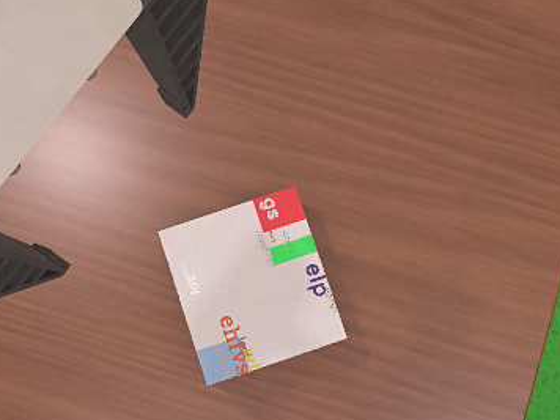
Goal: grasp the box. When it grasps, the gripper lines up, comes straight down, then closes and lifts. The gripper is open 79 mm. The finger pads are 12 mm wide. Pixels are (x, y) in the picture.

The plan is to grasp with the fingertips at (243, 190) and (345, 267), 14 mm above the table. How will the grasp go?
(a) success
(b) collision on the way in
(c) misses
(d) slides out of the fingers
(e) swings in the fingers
d
